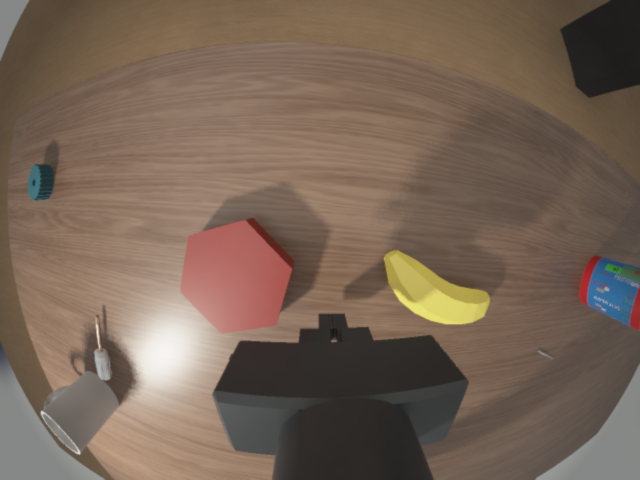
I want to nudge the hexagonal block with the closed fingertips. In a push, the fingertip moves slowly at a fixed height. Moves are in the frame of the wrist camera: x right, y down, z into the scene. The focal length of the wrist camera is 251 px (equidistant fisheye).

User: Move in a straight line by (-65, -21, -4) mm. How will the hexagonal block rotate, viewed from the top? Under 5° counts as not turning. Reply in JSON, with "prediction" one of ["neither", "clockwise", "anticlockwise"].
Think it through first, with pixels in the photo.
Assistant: The push goes from (331, 319) to (242, 291).
In the photo, it goes mostly left.
The center of mass is at (235, 277).
The push's line passes below the center of mass.
Pushing left, below the center of mass, turns it clockwise.
Answer: {"prediction": "clockwise"}
